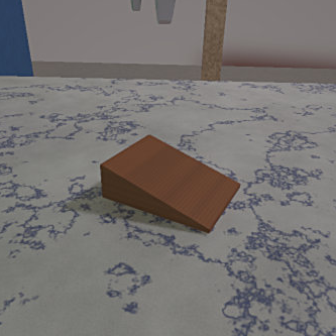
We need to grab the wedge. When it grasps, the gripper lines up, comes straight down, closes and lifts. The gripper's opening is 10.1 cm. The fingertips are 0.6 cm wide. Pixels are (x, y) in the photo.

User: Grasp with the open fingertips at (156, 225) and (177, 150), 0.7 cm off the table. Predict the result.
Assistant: It's held firmly, and lifts cleanly.
